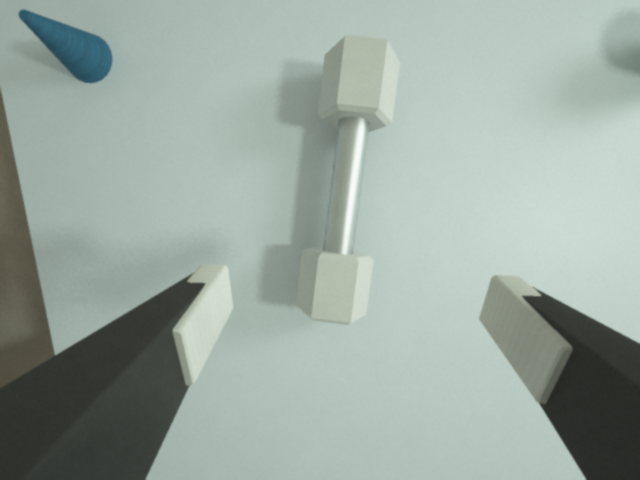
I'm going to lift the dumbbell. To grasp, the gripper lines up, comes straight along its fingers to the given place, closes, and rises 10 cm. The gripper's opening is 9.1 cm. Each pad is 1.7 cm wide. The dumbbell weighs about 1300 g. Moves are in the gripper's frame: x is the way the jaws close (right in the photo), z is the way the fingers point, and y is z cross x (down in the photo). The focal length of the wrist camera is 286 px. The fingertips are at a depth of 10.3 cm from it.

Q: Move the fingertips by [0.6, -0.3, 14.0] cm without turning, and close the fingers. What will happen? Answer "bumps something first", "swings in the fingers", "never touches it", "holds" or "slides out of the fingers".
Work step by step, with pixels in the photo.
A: Open fingertips: [295, 187] and [409, 190]
Their height above the table: 1.7 cm
Way in: clear.
The fingers overlap it by 2.3 cm from their tips.
Width at the pads: 2.4 cm
Once gripped, the pads press on it head-on.
Weight: about 1300 g
Center of mass: [346, 188]
The pads can hold that.
Answer: holds

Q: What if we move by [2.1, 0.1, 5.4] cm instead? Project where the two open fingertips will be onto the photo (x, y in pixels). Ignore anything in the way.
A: [302, 234] and [474, 240]

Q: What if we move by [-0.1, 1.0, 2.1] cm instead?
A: [246, 281] and [452, 289]

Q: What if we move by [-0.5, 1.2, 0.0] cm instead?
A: [222, 313] and [463, 323]
